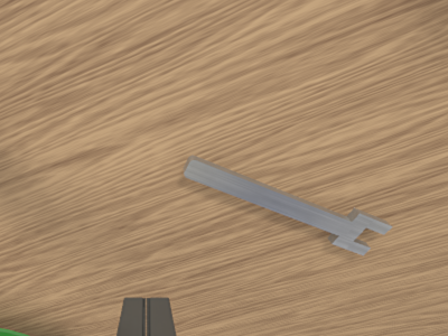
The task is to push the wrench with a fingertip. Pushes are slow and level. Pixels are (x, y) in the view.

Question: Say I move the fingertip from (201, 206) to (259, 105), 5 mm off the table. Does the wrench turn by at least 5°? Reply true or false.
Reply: true
